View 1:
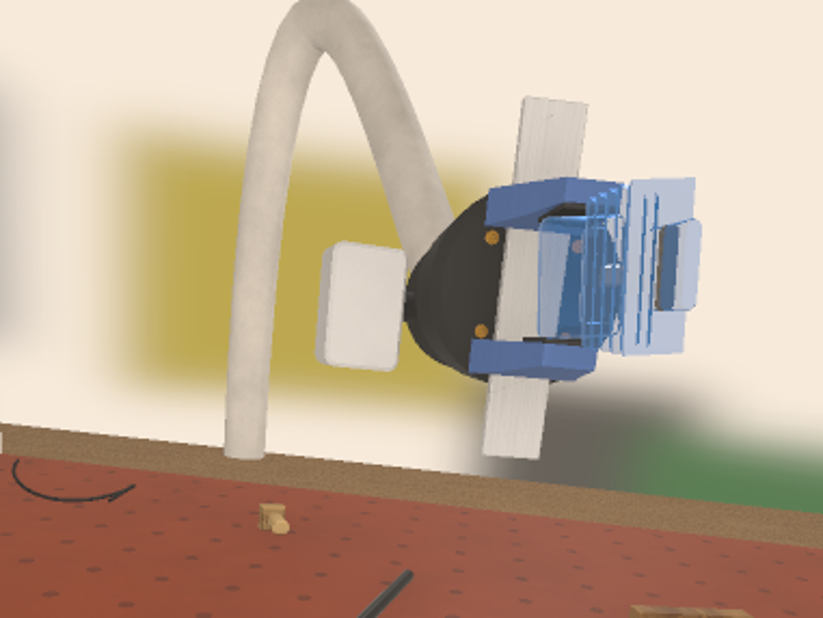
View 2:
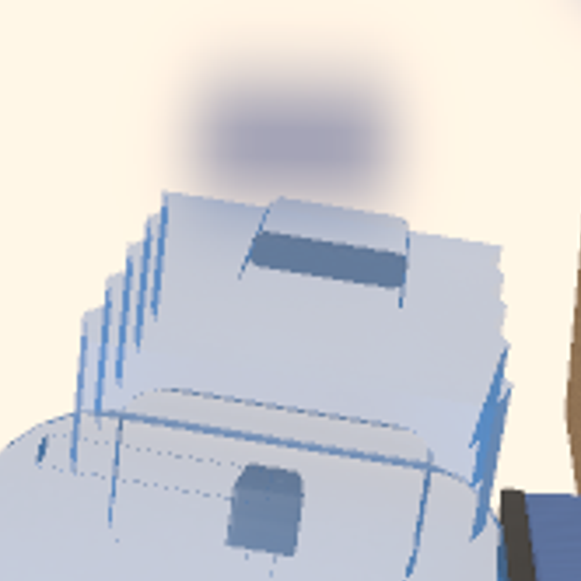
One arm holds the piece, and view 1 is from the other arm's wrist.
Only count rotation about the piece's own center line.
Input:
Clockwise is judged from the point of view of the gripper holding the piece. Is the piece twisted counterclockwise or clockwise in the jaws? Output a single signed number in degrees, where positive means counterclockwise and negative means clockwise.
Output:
-7.6
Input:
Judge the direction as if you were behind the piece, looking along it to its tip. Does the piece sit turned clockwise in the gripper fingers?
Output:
yes
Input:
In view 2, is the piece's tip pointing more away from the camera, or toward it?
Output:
away
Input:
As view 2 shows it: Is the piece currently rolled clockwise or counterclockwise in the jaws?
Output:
clockwise
